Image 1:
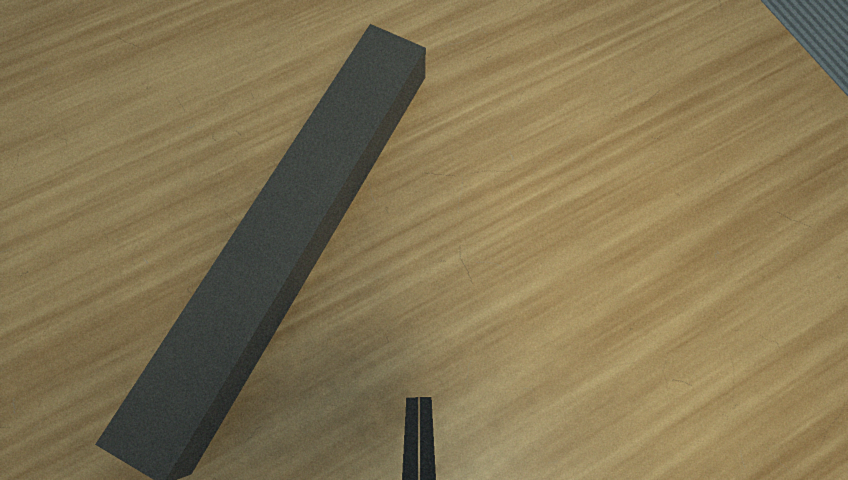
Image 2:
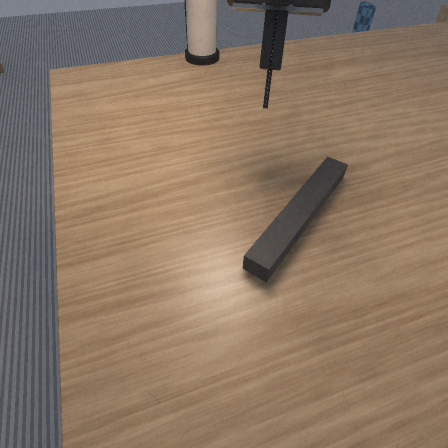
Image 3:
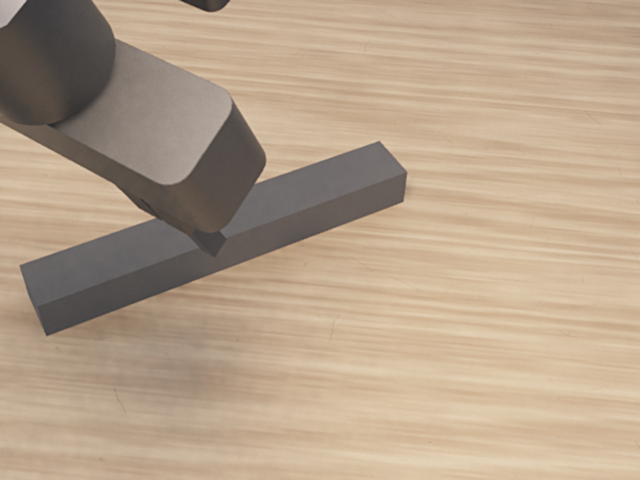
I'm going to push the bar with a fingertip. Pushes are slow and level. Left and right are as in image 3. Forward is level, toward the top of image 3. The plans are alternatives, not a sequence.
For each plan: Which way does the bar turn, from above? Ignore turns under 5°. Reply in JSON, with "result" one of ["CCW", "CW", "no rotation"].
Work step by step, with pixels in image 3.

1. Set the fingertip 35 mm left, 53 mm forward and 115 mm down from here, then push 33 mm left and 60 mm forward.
Center of mass: (225, 231)
Path: (173, 309) to (132, 237)
Looking along the push, its line passes 53 mm left of the center of mass.
Pushing on the left turns it clockwise.
Answer: {"result": "CW"}

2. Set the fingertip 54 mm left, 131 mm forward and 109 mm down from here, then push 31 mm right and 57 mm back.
Center of mass: (225, 231)
Path: (157, 212) to (197, 278)
Looking along the push, its line passes 32 mm right of the center of mass.
Pushing on the right turns it counterclockwise.
Answer: {"result": "CCW"}

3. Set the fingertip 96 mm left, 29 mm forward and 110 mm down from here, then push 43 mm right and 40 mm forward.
Center of mass: (225, 231)
Path: (64, 335) to (147, 284)
Looking along the push, its line passes 1 mm right of the center of mass.
That leaves almost no lever to turn it.
Answer: {"result": "no rotation"}
